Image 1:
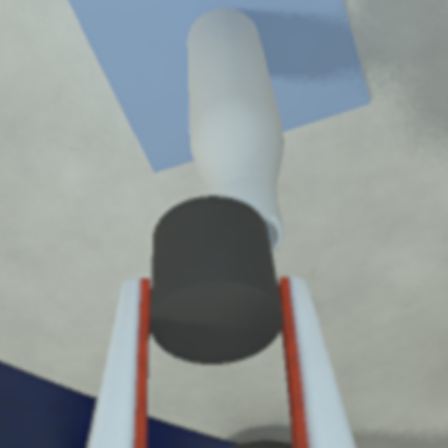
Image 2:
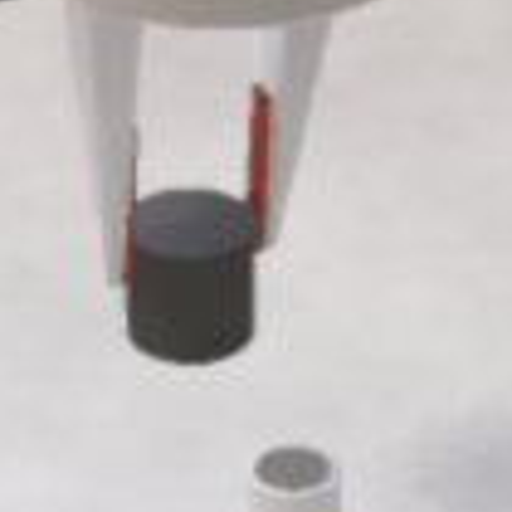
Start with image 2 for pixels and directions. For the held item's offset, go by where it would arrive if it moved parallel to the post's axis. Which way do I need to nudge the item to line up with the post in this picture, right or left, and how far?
Right, 15.8 mm
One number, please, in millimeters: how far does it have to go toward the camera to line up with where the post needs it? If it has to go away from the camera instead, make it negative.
+11.8 mm
